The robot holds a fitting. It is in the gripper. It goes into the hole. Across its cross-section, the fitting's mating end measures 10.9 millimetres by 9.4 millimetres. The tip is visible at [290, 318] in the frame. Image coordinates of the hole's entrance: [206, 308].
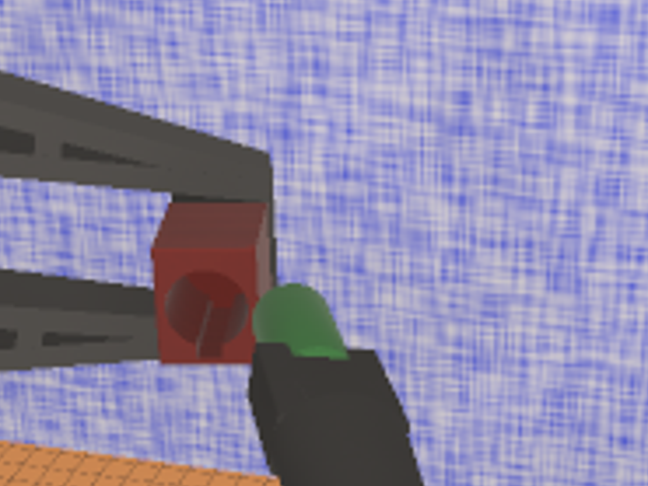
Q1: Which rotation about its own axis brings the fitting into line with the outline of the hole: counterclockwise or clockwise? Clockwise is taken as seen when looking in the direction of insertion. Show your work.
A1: Across its tip, its midline runs from [253, 315] to [326, 320]
Matched to the hole, that would run from [253, 321] to [327, 314]
So it's rolled about 10° clockwise
Final answer: Counterclockwise

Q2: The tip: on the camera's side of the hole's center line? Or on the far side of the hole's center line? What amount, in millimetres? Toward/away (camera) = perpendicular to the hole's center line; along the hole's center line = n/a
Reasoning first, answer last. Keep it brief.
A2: Tip at [290, 318], hole at [206, 308]
Gap along the axis ≈ 3.7 mm
Pushed straight in, it lands at [292, 306]
Its miss has a component of 22.2 px towards the camera
Scale that way ≈ 7.51 px/mm
Offset = 22.2 / 7.51 = 3.0 mm
Final answer: Camera's side, 3.0 mm

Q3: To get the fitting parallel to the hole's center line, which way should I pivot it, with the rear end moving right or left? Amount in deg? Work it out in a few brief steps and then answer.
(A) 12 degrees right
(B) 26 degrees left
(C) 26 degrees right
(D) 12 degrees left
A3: Tip at [290, 318]
30 mm back along its center line: [334, 432]
If it were straight, that would be at [270, 433]
The difference has a component of 61.8 px right
At about 9.71 px/mm, that's 61.8 / 9.71 = 6.4 mm
Its rear end leans asin(6.4 / 30) = 12° that way, so its tip points left
Final answer: D

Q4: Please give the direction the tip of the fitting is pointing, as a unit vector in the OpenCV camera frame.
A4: [-0.23, -0.39, 0.89]
